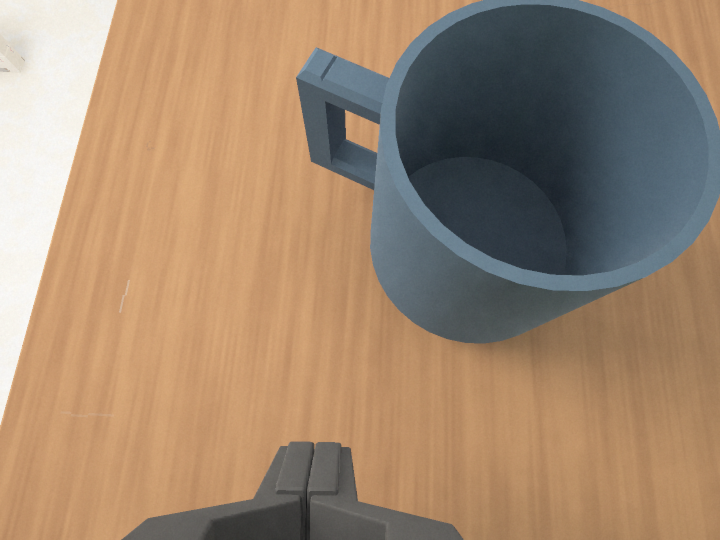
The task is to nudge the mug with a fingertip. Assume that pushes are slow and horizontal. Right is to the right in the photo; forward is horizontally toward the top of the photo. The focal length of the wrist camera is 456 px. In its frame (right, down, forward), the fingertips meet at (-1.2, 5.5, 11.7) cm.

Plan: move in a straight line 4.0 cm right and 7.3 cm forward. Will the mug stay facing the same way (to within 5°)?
Yes.

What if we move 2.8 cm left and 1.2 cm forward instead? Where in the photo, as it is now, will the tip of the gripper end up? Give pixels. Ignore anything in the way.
(211, 431)

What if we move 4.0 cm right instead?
(470, 482)
